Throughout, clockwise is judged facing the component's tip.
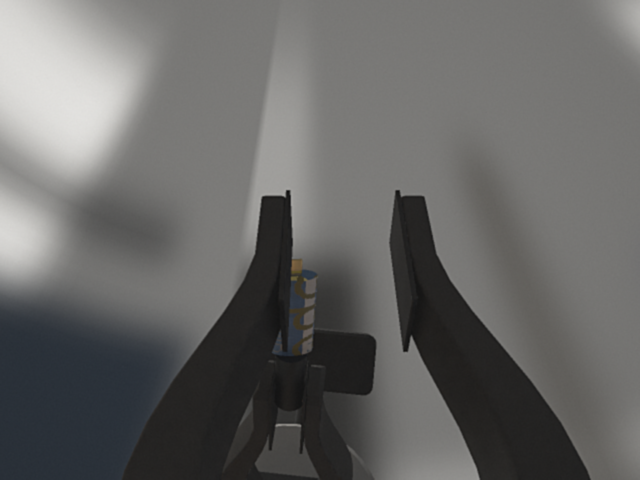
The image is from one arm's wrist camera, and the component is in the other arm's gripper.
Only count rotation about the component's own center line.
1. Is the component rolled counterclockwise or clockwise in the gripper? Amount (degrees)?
11° counterclockwise
